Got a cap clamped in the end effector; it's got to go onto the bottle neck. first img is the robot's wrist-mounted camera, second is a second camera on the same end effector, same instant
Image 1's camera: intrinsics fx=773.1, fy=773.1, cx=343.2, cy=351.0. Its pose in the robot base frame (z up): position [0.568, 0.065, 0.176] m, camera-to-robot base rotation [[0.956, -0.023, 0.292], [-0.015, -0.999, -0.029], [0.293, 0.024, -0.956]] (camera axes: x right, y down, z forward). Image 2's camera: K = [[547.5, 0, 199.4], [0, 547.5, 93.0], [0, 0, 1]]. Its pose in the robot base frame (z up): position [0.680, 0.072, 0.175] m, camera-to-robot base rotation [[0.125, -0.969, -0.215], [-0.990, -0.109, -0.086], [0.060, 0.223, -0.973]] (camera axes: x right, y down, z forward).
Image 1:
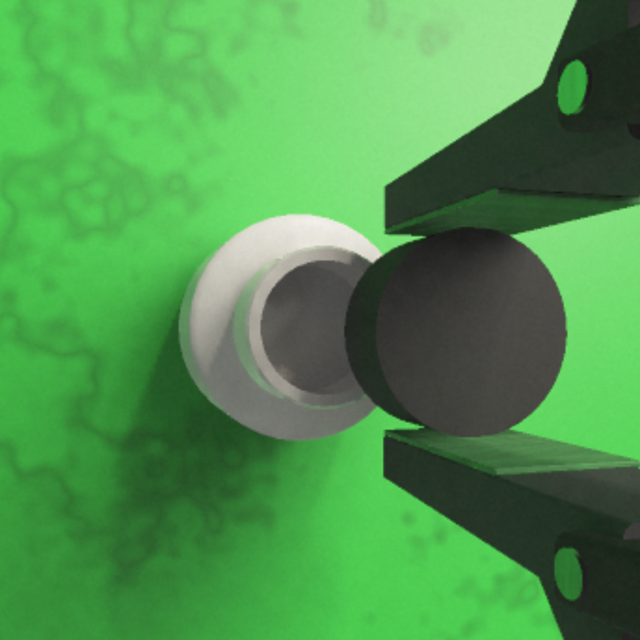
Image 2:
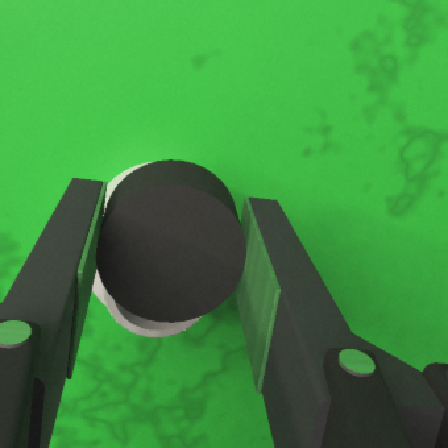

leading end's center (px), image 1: [432, 332]
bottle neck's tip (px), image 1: [327, 327]
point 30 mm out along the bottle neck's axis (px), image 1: [391, 326]
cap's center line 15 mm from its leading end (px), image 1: [472, 332]
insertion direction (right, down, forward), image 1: [-0.29, -0.02, 0.96]
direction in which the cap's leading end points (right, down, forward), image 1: [-0.29, -0.02, 0.96]
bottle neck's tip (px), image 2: [157, 291]
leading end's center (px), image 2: [171, 222]
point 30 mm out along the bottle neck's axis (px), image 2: [155, 380]
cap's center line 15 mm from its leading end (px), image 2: [171, 254]
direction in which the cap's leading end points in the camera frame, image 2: [-0.06, -0.22, 0.97]
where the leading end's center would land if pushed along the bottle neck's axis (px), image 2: [171, 221]
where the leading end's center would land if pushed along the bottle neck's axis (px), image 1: [432, 332]
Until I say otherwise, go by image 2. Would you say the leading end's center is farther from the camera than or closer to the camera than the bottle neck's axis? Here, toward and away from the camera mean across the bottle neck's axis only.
closer
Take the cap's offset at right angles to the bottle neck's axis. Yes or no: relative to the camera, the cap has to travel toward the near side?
No
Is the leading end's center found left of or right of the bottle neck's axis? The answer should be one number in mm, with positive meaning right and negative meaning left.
3
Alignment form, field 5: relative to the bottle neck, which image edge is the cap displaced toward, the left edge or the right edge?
Right edge
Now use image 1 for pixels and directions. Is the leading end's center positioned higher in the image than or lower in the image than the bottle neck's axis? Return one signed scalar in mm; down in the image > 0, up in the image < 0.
1
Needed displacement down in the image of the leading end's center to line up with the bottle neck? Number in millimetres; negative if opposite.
-1
